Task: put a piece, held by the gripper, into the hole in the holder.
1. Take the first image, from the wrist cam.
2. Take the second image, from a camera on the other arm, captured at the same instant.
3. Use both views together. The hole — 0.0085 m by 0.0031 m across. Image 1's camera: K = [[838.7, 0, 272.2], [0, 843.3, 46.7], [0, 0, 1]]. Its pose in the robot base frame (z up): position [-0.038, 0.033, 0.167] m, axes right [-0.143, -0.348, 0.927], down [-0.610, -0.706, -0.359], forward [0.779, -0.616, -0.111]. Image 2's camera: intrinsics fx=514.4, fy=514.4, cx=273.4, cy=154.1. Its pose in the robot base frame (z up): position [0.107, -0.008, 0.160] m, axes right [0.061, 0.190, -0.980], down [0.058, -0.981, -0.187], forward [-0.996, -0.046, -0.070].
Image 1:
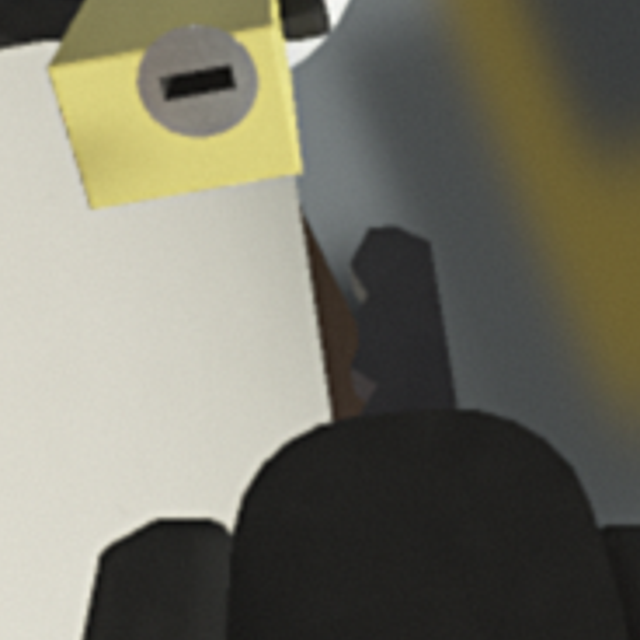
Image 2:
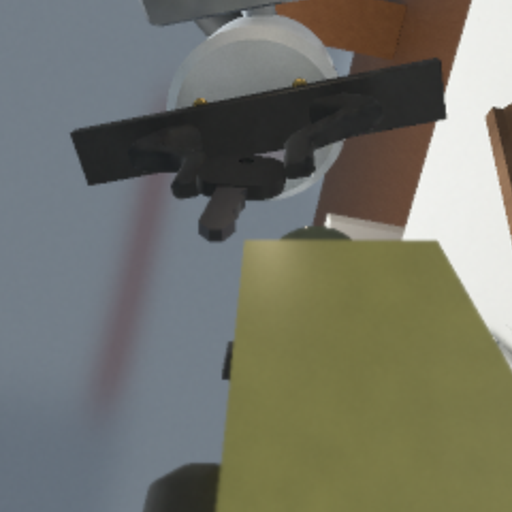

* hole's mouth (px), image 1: [197, 82]
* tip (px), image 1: [384, 238]
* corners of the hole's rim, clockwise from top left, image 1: [158, 77], [231, 64], [236, 88], [164, 101]
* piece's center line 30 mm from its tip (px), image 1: [411, 556]
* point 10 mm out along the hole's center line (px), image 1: [192, 121]
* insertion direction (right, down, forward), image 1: [-0.03, -0.36, 0.93]
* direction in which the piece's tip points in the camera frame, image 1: [0.07, -0.42, 0.91]
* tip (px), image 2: [215, 235]
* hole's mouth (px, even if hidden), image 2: [314, 270]
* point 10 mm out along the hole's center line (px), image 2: [310, 234]
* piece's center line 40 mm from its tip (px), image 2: [247, 165]
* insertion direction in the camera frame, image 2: [0.00, 0.36, -0.93]
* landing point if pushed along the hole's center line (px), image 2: [197, 319]
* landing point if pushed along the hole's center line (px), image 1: [353, 121]
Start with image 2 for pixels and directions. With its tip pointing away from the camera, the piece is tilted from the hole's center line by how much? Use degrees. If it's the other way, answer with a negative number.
-2.2
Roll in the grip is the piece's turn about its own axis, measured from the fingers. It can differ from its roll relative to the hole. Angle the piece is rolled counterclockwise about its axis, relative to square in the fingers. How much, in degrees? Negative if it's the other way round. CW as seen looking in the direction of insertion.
12.6
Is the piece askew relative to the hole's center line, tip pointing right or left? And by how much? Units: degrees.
left, 6.1°
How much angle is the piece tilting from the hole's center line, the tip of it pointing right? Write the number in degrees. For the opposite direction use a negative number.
-6.1
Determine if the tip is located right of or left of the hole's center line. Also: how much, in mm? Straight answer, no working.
left, 16 mm
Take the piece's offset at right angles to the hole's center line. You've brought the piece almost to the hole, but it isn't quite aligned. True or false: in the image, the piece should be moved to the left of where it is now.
False
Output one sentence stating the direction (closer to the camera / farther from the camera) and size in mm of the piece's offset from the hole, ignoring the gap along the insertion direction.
The piece is 9 mm farther from the camera.
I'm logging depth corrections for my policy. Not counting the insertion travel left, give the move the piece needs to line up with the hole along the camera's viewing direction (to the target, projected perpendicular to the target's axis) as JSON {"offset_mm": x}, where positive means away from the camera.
{"offset_mm": -9}
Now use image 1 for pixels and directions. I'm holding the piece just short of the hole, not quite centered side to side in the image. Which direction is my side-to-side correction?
Leftward.
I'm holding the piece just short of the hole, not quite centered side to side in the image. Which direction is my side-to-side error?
Rightward.
